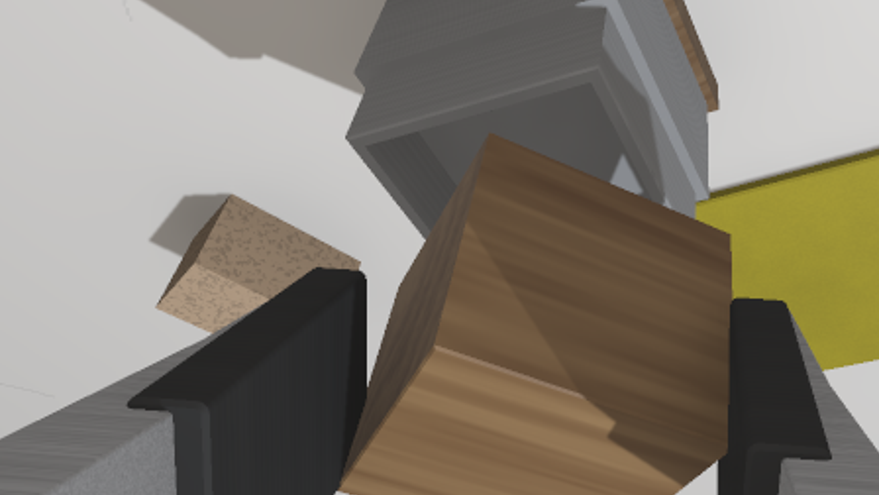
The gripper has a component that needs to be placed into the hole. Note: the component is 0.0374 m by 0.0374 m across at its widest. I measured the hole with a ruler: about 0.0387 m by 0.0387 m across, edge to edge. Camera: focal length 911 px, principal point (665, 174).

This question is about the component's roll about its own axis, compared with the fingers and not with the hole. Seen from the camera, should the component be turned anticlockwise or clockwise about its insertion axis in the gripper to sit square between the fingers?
Anticlockwise

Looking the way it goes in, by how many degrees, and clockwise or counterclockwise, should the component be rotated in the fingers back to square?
It should be rotated 28° counterclockwise back to square.

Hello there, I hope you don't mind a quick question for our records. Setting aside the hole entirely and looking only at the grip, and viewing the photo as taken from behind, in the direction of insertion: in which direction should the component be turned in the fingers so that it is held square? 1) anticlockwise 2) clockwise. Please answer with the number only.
1

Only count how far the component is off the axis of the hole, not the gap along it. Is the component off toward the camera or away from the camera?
toward the camera

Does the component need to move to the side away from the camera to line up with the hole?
Yes

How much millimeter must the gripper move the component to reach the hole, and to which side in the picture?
6.0 mm to the left

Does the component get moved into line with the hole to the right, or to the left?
left
